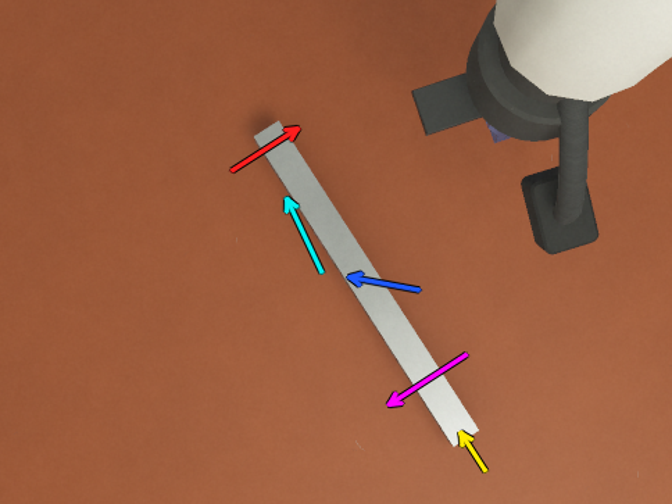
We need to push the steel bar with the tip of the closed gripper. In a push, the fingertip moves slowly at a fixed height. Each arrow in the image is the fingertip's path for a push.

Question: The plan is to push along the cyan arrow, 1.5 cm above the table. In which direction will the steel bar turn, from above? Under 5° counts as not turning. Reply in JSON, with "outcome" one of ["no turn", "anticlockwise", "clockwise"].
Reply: {"outcome": "no turn"}
